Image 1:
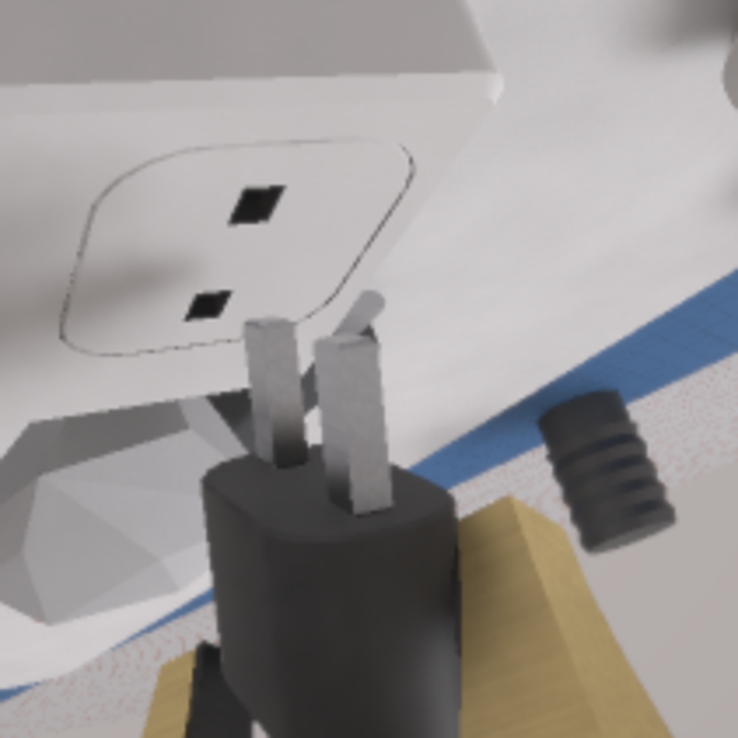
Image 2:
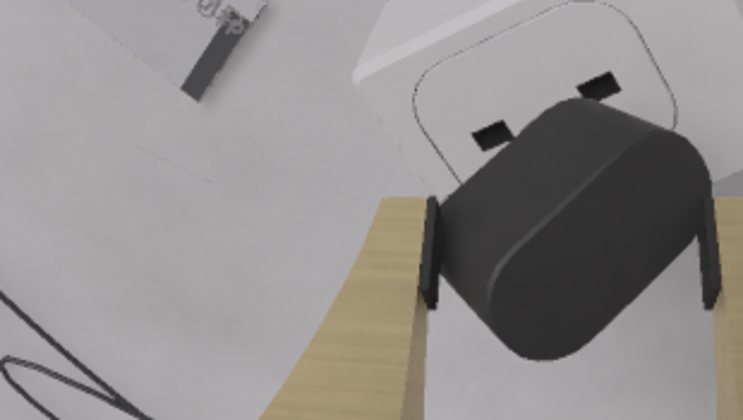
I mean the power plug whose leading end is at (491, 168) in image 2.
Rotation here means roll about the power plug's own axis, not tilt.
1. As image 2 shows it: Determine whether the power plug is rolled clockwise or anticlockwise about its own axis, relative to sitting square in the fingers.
Anticlockwise
